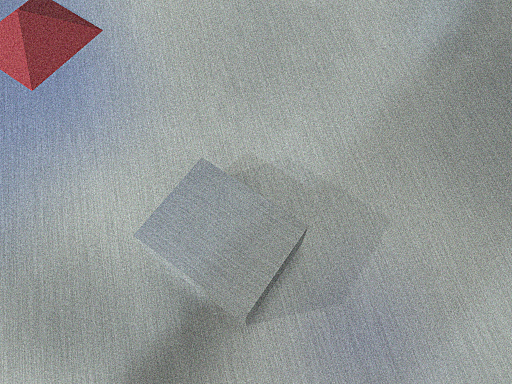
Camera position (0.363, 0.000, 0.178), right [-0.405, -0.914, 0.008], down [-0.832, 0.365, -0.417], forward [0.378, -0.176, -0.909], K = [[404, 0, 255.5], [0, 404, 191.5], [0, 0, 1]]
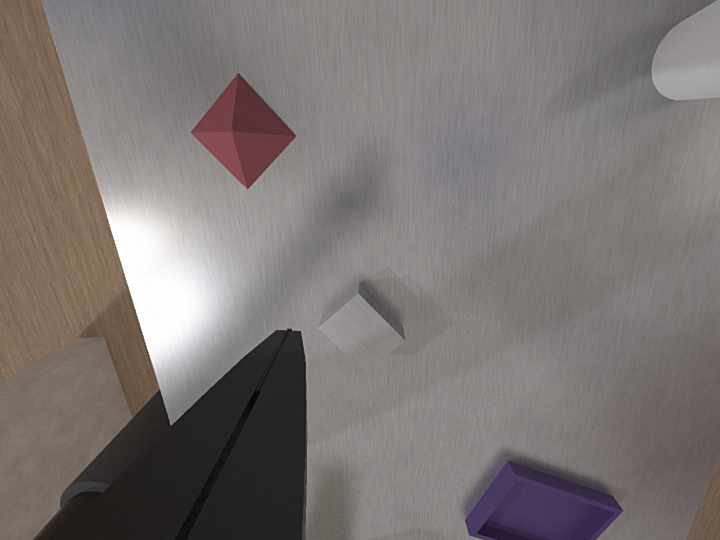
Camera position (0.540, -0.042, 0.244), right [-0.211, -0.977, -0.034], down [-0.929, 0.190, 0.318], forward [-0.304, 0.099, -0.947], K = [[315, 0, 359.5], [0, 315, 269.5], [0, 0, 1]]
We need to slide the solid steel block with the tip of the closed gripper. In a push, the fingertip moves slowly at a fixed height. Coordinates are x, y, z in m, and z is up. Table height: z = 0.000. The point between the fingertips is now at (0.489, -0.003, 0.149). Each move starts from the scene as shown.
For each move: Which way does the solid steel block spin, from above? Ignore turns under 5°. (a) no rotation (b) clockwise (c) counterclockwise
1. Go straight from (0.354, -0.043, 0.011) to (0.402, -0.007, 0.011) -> b
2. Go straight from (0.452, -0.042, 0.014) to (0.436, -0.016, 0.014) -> c
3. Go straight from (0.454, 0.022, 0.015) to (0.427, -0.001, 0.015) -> a
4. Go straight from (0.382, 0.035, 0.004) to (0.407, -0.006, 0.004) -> c
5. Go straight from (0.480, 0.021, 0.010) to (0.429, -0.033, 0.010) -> b
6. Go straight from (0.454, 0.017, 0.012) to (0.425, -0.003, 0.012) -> a
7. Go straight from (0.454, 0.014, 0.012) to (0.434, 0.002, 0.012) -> a
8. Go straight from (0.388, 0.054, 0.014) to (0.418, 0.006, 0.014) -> b
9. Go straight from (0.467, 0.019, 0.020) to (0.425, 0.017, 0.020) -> c
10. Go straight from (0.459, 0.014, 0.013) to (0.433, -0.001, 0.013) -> a
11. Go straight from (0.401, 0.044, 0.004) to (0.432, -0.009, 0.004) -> b
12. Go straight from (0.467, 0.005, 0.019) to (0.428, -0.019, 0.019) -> b
